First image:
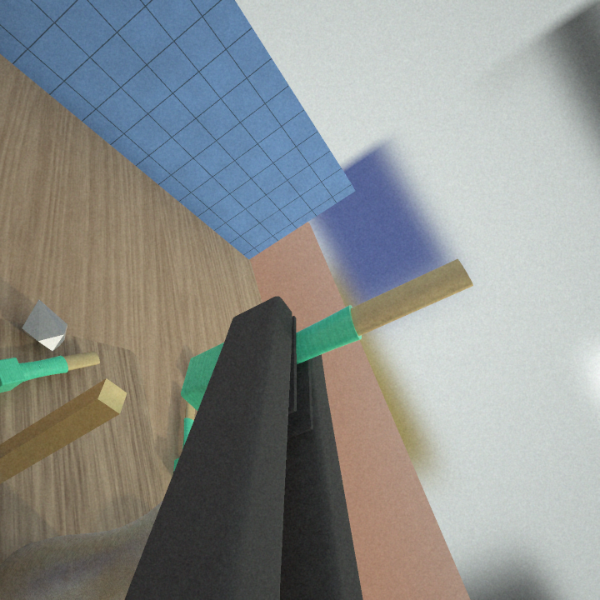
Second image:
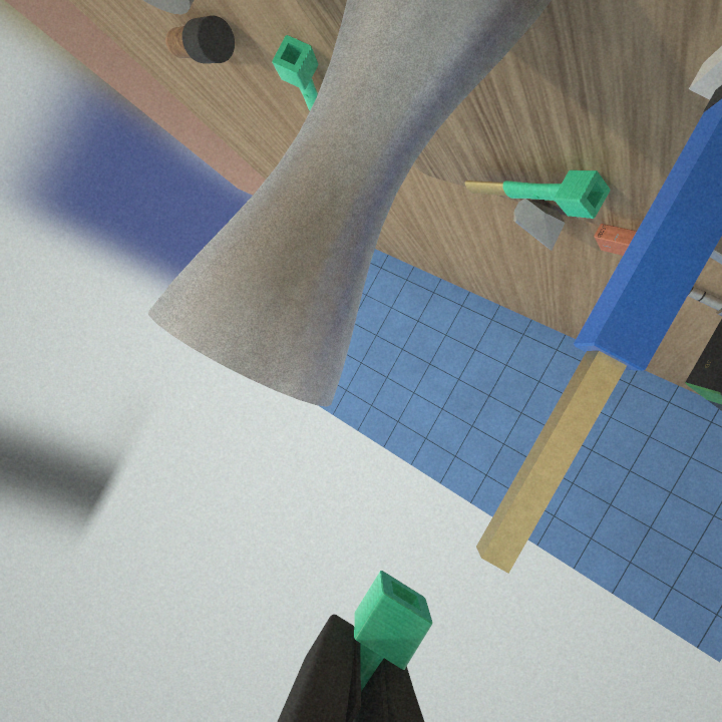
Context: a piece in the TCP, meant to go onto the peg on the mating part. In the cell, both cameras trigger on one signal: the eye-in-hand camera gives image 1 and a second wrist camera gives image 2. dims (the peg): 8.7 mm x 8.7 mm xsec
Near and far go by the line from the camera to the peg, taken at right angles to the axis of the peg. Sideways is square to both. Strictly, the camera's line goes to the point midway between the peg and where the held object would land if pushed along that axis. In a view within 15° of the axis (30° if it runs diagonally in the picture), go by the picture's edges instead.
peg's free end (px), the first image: [113, 395]
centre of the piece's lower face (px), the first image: [201, 391]
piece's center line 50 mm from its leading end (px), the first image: [338, 329]
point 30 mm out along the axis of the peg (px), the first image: [184, 352]
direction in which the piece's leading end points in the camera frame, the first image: [-0.86, 0.42, 0.28]
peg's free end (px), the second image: [491, 559]
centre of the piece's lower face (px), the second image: [405, 595]
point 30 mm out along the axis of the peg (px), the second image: [441, 647]
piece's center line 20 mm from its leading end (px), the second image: [370, 652]
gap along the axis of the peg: 22 mm
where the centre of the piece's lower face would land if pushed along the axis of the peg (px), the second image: [441, 530]
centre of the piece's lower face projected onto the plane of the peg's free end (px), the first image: [151, 419]

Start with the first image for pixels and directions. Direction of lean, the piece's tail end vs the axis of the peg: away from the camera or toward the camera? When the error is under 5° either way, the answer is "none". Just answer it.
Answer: none

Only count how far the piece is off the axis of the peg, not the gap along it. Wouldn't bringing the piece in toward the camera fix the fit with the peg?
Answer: Yes

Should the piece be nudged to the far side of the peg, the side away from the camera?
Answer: No

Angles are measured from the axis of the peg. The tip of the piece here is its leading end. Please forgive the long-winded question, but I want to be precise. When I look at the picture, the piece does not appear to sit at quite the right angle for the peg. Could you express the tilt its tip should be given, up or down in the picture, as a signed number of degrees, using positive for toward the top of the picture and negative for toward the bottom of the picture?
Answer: -4°

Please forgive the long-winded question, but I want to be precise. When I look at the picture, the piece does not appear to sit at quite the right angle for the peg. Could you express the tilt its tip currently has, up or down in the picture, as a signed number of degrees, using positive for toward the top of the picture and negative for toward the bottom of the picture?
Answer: +4°

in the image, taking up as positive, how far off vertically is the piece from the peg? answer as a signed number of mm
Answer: -13 mm

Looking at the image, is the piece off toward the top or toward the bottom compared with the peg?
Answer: It's off toward the bottom of the image.

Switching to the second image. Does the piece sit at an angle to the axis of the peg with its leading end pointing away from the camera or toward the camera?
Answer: away

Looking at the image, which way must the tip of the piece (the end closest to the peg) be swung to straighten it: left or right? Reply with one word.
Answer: left

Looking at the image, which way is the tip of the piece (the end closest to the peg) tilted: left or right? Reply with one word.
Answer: right
